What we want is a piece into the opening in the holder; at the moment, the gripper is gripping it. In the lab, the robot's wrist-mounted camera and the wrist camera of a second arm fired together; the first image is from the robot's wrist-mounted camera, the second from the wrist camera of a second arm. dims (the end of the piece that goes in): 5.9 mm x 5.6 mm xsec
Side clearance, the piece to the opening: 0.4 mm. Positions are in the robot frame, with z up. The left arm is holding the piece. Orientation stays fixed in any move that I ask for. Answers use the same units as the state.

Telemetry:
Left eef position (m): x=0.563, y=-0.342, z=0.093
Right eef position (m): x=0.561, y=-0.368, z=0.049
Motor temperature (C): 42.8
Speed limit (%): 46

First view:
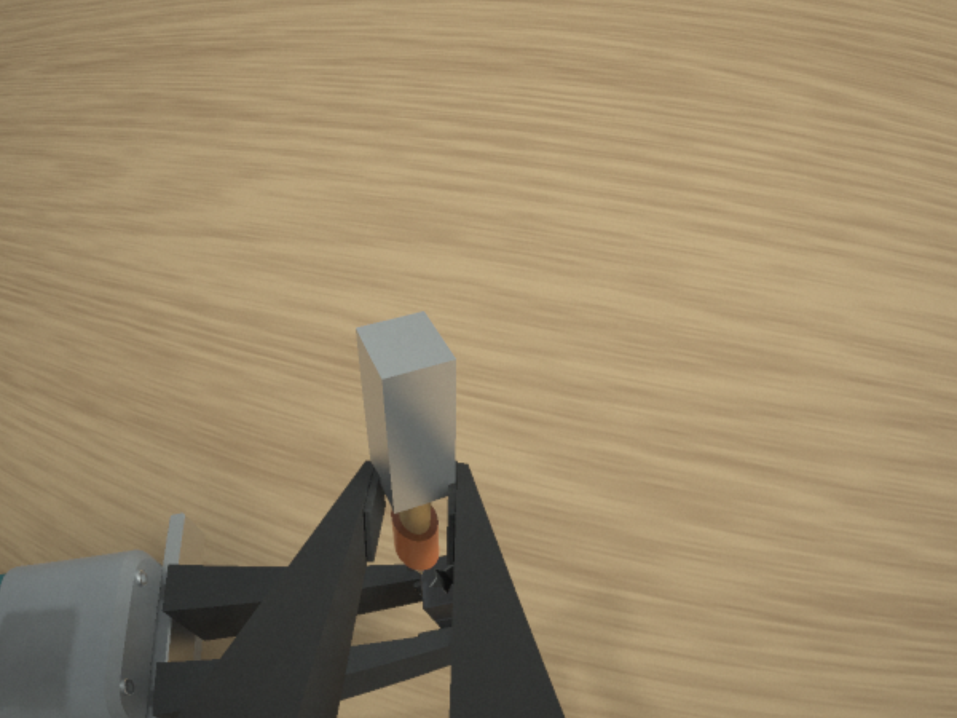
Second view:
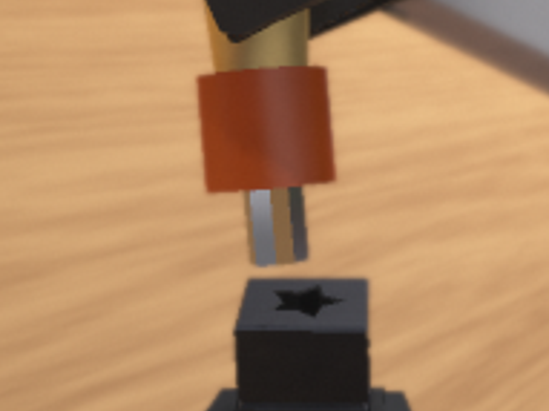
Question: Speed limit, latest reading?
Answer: 46%
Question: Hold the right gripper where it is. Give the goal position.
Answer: x=0.561, y=-0.368, z=0.049
